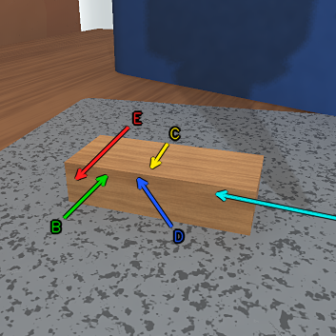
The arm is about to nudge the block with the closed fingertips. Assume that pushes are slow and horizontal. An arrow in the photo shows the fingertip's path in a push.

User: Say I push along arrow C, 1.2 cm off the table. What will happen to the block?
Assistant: It slides, and turns counterclockwise by about 15° (seen from above).
